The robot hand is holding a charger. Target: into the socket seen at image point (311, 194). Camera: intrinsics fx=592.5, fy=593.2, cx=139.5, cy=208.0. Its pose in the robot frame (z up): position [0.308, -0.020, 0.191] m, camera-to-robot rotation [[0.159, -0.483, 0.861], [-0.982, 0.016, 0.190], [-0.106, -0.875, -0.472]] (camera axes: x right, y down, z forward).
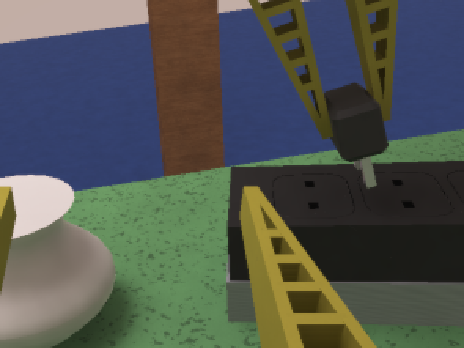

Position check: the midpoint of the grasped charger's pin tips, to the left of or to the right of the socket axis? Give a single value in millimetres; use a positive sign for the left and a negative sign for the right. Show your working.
Bottom at (365, 176), socket at (311, 194)
Gap along the axis ≈ 12.3 mm
Pushed straight in, it lands at (363, 199)
Its miss has a component of 51.9 px to the right
Scale that way ≈ 2.22 px/mm
Offset = 51.9 / 2.22 = 23.4 mm
Answer: -23.4
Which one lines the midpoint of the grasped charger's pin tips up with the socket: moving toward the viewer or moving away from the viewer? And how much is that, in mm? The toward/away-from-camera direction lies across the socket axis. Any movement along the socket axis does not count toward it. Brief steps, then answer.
Bottom at (365, 176), socket at (311, 194)
Gap along the axis ≈ 12.3 mm
Pushed straight in, it lands at (363, 199)
Its miss has a component of 2.8 px toward the viewer
Scale that way ≈ 0.98 px/mm
Offset = 2.8 / 0.98 = 2.9 mm
Answer: Away, 2.9 mm
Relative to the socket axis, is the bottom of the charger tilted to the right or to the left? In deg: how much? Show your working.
Bottom at (365, 176)
30 mm back along its center line: (351, 115)
If it were straight, that would be at (370, 113)
The difference has a component of 19.2 px to the left
At about 2.45 px/mm, that's 19.2 / 2.45 = 7.8 mm
Its tail end leans asin(7.8 / 30) = 15° that way, so its bottom points to the right
Answer: Right, 15°
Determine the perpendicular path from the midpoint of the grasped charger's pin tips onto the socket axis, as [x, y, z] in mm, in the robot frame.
[6.3, 22.7, 0.0]
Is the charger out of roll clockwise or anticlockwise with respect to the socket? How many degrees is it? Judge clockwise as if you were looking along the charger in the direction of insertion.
Anticlockwise, 3°
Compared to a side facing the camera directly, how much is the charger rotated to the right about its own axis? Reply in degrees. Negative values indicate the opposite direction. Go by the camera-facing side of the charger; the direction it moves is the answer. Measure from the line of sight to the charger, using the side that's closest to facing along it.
7
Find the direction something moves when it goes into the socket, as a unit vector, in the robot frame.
[0.00, 0.00, -1.00]
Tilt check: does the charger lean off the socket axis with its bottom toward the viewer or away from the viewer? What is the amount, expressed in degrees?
Toward, 1°
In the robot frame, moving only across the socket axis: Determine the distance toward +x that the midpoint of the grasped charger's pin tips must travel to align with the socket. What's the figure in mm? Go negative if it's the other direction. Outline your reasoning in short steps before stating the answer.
Move to the right ≈ -23.3 mm, along [-0.15, -0.99, 0.00]
Move away from the viewer ≈ 2.9 mm, along [0.99, -0.15, 0.00]
x: -23.3 × -0.15 + 2.9 × 0.99 = 6.4 mm
Answer: 6.4
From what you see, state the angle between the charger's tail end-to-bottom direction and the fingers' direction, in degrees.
0°
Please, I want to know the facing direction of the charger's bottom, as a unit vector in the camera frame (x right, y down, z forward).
[0.34, 0.87, 0.36]
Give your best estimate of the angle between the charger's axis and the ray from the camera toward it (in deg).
66°
